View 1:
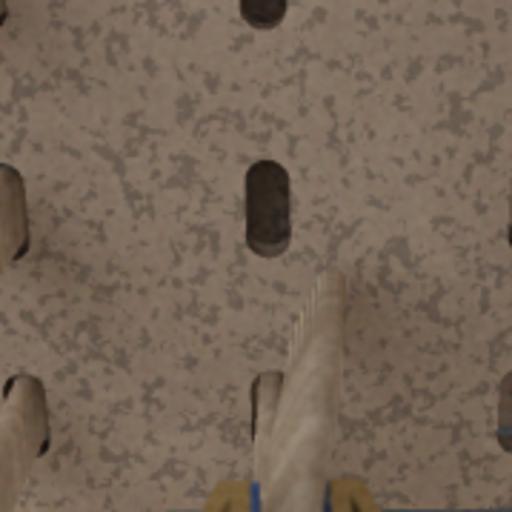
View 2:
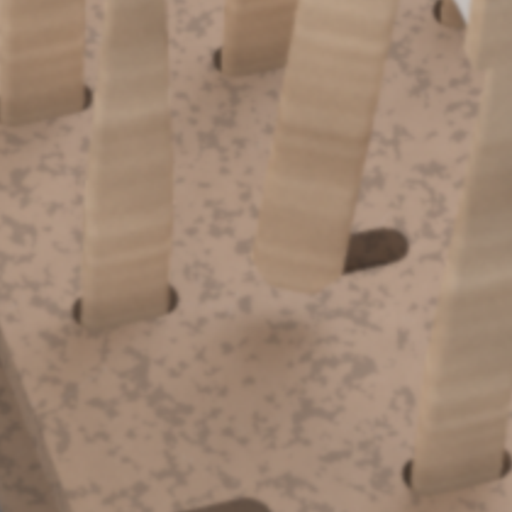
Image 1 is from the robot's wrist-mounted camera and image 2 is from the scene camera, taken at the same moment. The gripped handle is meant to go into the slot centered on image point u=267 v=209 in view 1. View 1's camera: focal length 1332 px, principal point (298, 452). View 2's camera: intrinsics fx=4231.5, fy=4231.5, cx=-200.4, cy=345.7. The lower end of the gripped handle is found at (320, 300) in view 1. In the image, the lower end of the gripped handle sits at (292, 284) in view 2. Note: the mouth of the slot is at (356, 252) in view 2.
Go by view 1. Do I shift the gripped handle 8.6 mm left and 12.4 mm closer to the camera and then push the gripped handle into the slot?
Not yet. Swing the gripped handle's tail end 2° right and 6° farther from the camera, pivoting on its leading end. Twist it 28° counterclockwise, as seen from its tail end. Then make that move, and push it straight in.
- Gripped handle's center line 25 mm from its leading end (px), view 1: (315, 341)
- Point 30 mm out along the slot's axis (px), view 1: (262, 268)
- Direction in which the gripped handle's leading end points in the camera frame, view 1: [0.04, -0.33, 0.94]
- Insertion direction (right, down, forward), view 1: [0.01, -0.43, 0.90]
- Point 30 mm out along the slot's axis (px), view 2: (370, 109)
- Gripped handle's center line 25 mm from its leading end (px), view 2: (317, 156)
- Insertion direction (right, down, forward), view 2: [0.04, 0.64, 0.77]
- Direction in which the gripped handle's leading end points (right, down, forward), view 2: [-0.05, 0.69, 0.73]
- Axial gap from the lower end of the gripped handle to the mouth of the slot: 6.2 mm
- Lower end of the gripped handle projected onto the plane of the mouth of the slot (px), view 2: (290, 312)
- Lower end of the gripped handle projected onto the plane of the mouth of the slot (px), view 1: (320, 287)
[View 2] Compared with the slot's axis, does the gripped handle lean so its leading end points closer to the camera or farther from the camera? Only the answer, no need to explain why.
Closer
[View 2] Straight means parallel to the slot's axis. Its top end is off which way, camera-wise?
Away from the camera.
